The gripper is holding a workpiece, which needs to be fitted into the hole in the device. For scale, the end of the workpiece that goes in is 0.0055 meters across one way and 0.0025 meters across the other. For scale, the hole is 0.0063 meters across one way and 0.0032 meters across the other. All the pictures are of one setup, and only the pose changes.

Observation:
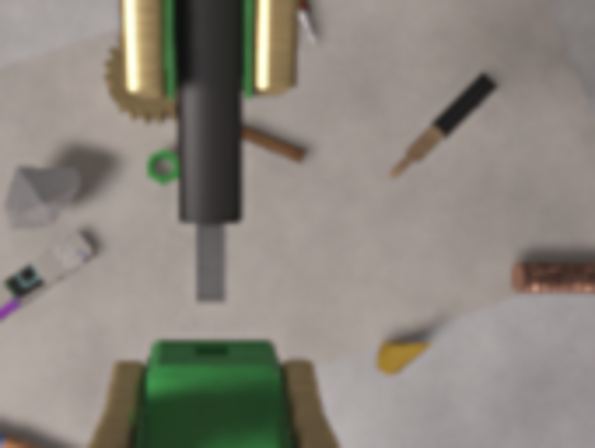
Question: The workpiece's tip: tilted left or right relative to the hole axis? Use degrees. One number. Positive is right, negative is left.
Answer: 0

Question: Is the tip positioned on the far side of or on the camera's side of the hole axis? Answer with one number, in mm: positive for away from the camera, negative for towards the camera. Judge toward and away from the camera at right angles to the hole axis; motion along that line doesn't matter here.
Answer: 0.0

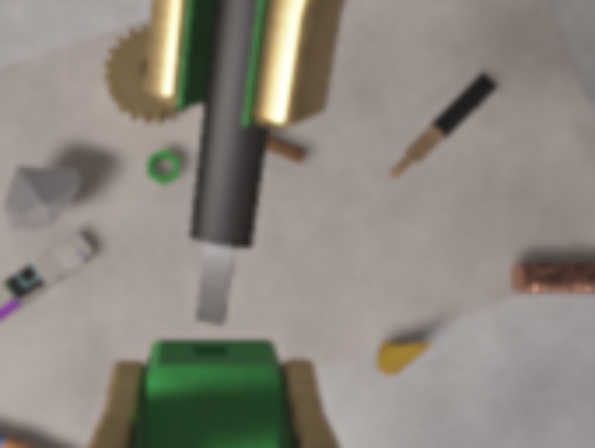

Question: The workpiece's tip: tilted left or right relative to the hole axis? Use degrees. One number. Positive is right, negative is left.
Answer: -7

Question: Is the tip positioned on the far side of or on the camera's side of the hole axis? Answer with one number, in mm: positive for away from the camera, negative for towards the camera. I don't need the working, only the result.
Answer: -3.5

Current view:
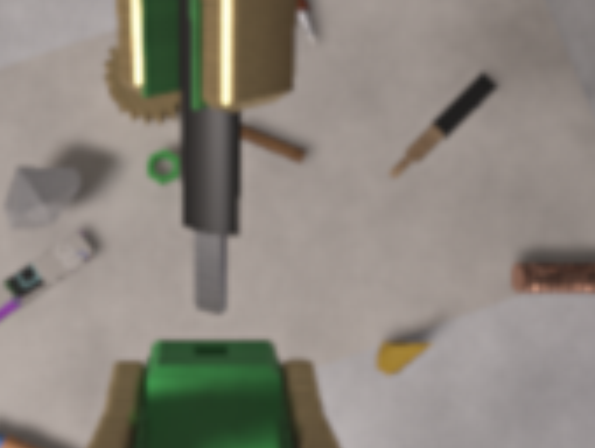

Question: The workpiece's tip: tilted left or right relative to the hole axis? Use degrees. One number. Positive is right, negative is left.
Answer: 0

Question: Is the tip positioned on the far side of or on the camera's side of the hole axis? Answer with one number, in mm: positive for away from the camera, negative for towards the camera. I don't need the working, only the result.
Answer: -3.3

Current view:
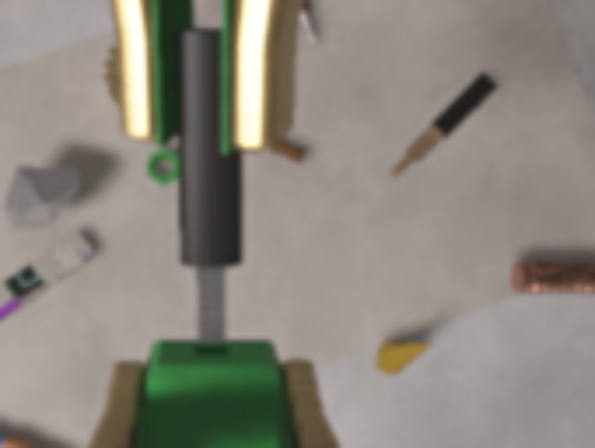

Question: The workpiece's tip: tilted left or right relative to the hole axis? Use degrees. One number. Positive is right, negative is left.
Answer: 0

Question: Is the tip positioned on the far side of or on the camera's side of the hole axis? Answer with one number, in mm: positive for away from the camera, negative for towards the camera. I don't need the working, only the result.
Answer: 0.0

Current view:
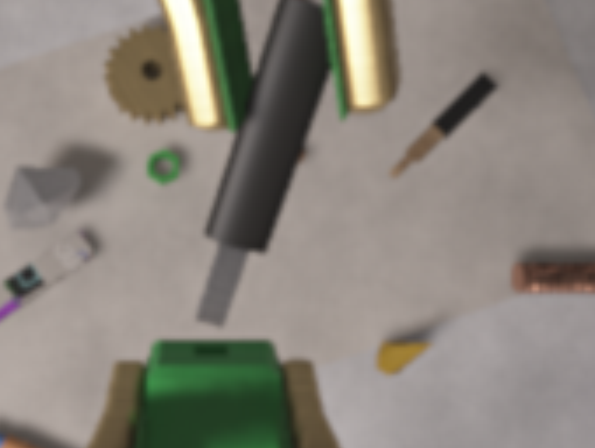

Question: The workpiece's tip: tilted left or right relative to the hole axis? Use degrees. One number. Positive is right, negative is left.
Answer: -17

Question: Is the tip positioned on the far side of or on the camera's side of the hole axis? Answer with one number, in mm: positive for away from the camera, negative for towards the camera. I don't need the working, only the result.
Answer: -6.3

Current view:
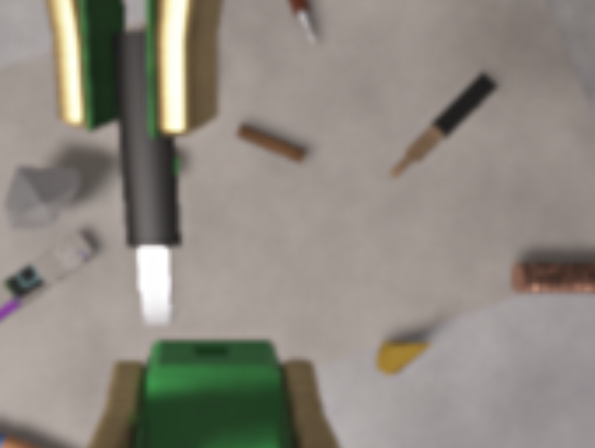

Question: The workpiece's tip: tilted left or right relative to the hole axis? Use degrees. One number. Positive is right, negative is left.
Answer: 2

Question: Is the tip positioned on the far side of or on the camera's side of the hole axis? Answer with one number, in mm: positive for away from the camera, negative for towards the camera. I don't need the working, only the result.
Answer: 10.7

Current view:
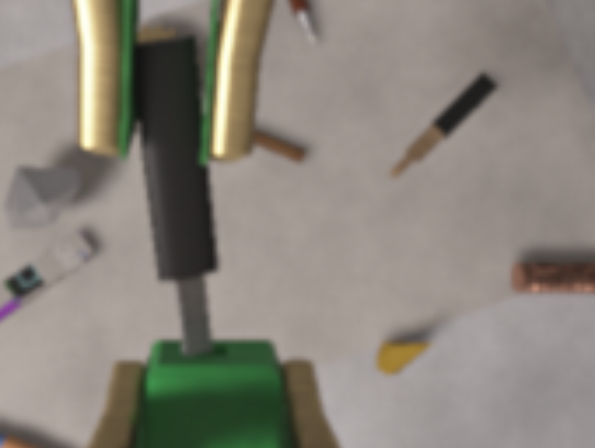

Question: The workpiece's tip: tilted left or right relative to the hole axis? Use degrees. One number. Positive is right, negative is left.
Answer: 5

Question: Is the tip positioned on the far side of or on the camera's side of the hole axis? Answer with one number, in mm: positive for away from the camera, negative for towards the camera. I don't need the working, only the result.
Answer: -2.5
